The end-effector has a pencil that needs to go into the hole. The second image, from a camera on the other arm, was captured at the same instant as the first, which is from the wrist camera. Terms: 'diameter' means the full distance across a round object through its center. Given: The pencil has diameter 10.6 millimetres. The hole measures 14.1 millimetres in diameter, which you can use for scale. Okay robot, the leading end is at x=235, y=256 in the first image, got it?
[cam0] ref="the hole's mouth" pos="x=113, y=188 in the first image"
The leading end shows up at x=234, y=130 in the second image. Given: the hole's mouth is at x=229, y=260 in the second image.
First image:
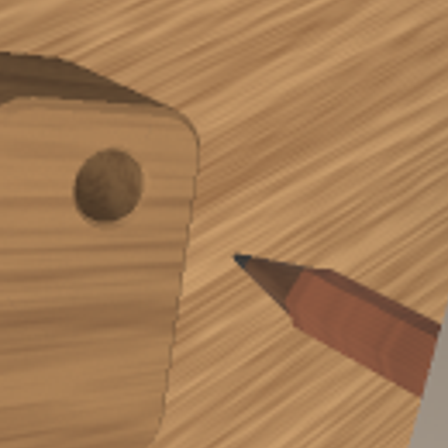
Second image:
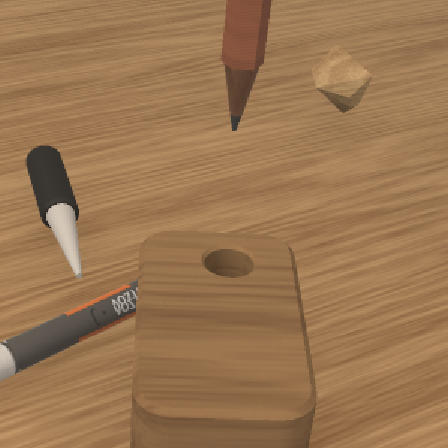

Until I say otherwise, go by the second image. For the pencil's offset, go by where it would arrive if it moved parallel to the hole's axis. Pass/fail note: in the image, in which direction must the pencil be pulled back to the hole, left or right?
Right
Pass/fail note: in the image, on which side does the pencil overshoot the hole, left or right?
Left
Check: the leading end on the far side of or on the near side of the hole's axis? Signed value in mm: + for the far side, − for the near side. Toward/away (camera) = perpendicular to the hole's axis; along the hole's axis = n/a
0.9
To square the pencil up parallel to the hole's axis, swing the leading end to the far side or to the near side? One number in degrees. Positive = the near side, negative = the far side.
-1
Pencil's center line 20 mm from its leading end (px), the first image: x=315, y=299
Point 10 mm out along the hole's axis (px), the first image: x=142, y=205
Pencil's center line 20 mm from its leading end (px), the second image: x=242, y=58
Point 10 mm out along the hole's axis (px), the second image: x=232, y=231
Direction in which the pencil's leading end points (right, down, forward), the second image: [-0.09, 0.80, 0.59]
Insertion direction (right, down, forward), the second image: [-0.07, 0.80, 0.60]
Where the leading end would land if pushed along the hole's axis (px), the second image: x=222, y=258
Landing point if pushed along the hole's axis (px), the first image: x=104, y=182
